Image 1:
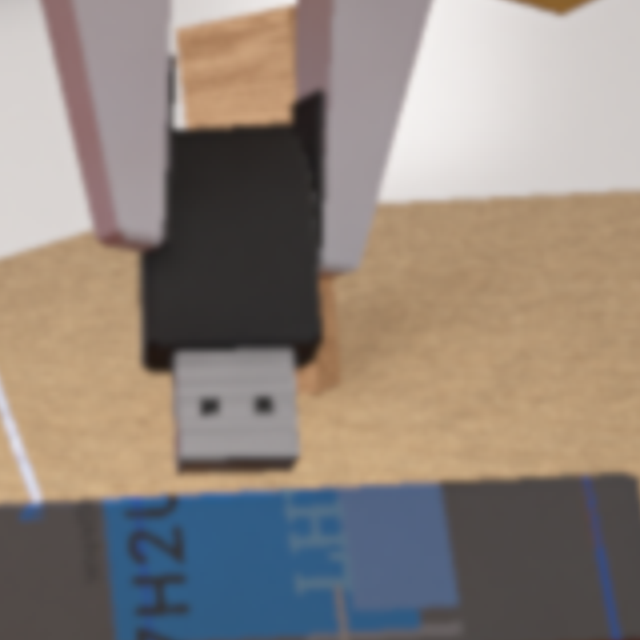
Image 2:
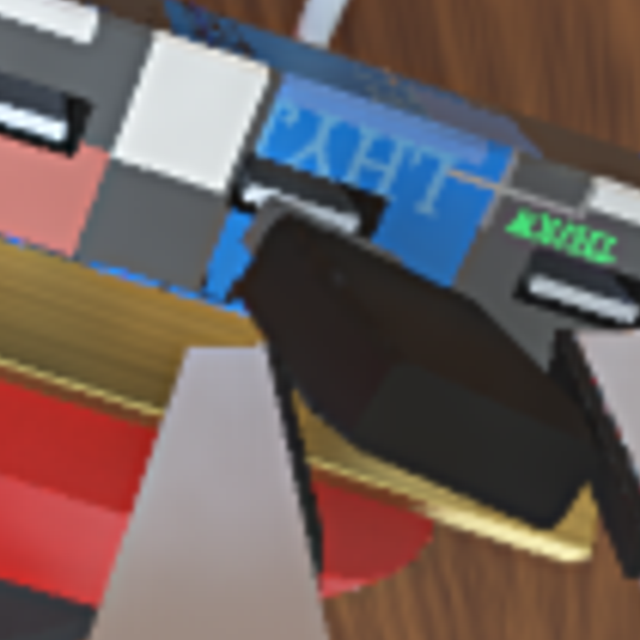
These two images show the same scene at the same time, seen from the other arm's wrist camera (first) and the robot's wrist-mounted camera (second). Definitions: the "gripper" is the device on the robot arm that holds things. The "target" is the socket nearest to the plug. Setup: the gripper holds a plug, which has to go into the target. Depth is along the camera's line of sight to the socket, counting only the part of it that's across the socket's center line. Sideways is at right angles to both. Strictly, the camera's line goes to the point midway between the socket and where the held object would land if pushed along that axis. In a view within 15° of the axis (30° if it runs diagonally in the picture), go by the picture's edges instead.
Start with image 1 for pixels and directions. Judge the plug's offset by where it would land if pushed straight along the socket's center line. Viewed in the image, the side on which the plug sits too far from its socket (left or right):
Right
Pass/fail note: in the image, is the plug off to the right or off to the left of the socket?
Off to the right
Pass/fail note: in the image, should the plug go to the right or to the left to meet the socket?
To the left
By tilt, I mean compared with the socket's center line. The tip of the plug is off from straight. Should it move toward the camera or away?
away
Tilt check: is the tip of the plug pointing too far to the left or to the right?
left
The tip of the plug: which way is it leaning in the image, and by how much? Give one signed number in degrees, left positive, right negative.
3°
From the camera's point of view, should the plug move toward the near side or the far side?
Toward the far side.
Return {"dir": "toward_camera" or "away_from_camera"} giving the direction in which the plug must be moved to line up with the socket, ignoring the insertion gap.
{"dir": "away_from_camera"}
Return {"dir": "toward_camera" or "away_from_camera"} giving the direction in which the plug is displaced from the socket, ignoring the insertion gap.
{"dir": "toward_camera"}
